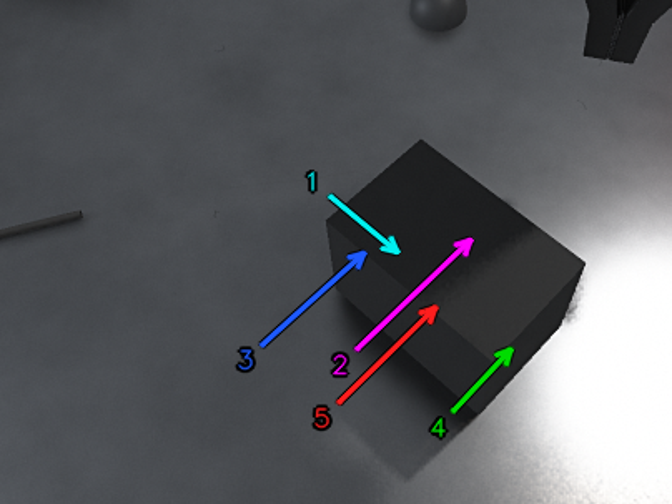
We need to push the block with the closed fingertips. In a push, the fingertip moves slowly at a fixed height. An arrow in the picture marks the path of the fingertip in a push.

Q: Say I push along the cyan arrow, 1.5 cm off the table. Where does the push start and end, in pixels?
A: From (330, 196) to (397, 251)

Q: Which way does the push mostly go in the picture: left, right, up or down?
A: right

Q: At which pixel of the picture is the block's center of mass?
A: (450, 276)

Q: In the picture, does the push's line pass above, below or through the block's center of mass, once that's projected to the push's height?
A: Through it

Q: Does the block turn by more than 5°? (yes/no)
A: no
